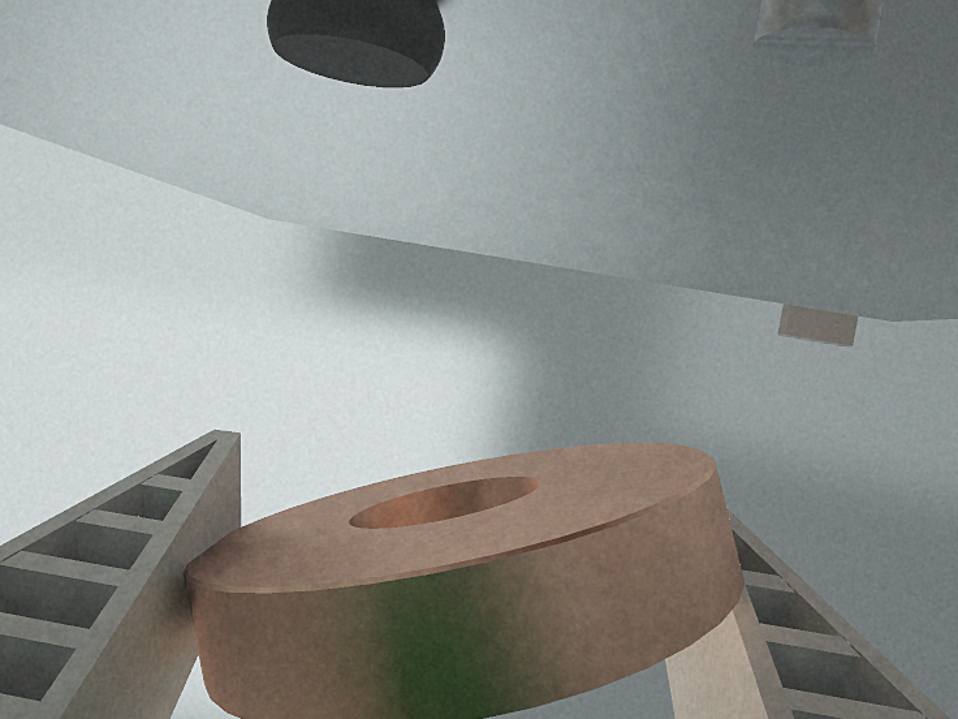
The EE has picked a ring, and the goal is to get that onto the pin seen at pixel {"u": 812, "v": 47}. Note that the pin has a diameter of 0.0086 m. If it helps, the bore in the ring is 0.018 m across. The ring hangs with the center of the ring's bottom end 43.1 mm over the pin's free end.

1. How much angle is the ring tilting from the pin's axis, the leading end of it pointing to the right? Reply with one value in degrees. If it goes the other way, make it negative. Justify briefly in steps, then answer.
Leading end at [443, 500]
10 mm back along its center line: [467, 609]
If it were straight, that would be at [424, 606]
The difference has a component of 42.6 px to the right
At about 10.91 px/mm, that's 42.6 / 10.91 = 3.9 mm
Its tail end leans asin(3.9 / 10) = 23° that way, so its leading end points to the left
Answer: -23

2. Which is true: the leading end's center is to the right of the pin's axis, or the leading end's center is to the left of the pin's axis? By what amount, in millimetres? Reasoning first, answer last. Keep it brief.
Leading end at [443, 500], pin at [812, 47]
Gap along the axis ≈ 43.1 mm
Pushed straight on, it lands at [528, 41]
Its miss has a component of 279.8 px to the left
Scale that way ≈ 12.16 px/mm
Offset = 279.8 / 12.16 = 23.0 mm
Answer: 23.0 mm left

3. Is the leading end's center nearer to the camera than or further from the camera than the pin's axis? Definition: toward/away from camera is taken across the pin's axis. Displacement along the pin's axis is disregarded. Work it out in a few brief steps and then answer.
Leading end at [443, 500], pin at [812, 47]
Gap along the axis ≈ 43.1 mm
Pushed straight on, it lands at [528, 41]
Its miss has a component of 18.2 px further from the camera
Scale that way ≈ 4.1 px/mm
Offset = 18.2 / 4.1 = 4.4 mm
Answer: further

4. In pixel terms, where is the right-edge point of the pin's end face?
[872, 52]

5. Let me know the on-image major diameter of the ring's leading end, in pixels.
542

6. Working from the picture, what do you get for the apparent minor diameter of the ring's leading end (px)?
98

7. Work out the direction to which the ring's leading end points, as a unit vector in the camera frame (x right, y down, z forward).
[-0.21, -0.97, 0.08]

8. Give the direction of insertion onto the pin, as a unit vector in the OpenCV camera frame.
[0.18, -0.98, -0.01]

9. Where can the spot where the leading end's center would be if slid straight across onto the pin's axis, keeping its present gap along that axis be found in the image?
[712, 580]
